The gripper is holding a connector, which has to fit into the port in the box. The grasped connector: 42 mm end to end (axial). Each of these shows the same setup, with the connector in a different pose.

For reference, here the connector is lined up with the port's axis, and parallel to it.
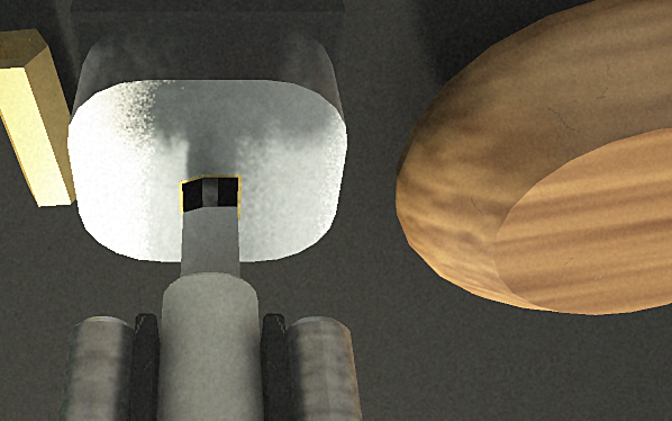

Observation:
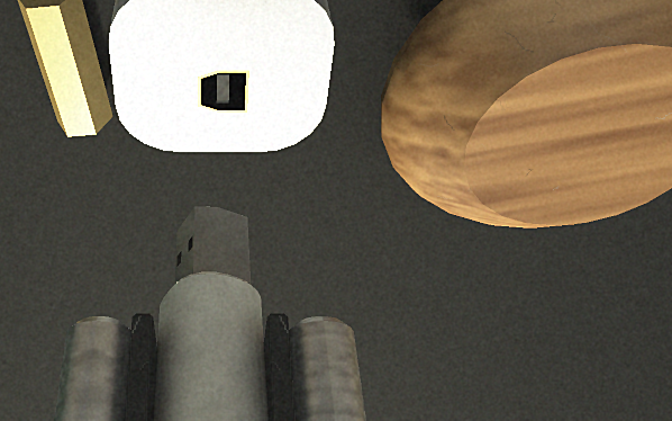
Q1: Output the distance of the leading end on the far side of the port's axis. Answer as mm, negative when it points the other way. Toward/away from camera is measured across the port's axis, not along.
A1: -3.0

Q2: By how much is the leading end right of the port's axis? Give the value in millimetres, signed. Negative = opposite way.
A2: -2.2
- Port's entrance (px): (223, 91)
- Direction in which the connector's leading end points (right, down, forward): [0.00, -0.63, 0.77]

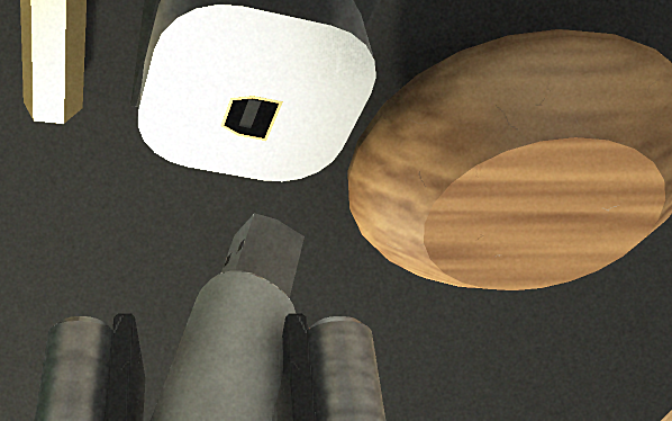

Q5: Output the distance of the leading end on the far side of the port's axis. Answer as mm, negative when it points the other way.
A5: -4.2

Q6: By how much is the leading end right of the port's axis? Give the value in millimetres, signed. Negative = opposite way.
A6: 1.3
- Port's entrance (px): (250, 117)
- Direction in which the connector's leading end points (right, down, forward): [0.28, -0.53, 0.80]

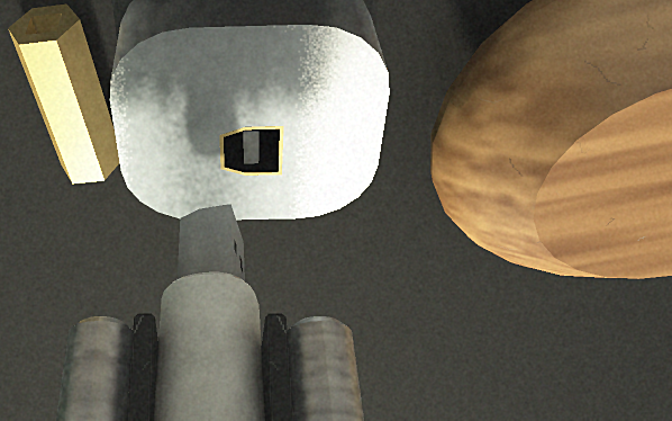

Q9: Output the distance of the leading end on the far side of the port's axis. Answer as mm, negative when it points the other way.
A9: 5.2

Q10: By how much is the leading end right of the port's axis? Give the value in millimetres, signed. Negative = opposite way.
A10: -5.9
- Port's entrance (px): (251, 151)
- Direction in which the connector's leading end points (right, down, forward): [0.01, -0.62, 0.78]

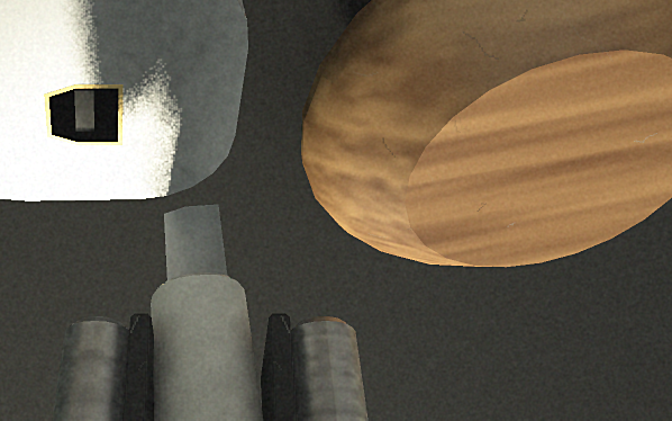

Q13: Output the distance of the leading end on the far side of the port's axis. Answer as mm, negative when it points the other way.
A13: 20.3

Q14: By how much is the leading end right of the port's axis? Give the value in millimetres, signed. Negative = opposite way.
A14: 12.9
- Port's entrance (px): (84, 116)
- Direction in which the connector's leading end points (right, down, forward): [-0.09, -0.65, 0.76]
